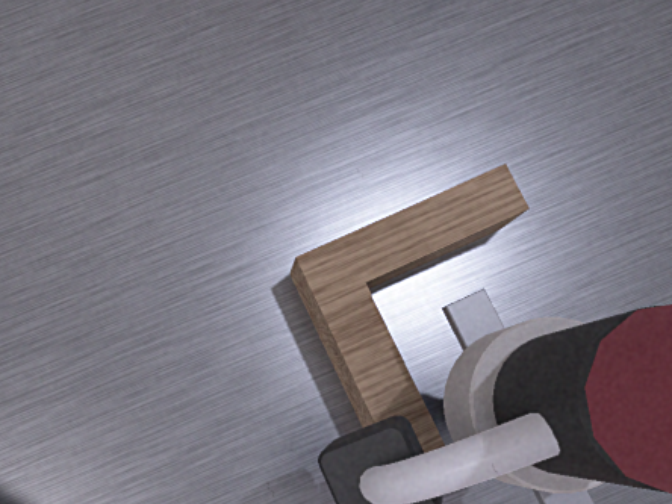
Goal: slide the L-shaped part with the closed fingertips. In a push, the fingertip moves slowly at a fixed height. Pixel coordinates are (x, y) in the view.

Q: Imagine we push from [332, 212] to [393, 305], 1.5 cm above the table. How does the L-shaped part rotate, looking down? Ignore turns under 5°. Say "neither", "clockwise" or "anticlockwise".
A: neither

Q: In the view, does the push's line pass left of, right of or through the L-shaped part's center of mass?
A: Through it

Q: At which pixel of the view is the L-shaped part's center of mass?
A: [391, 301]
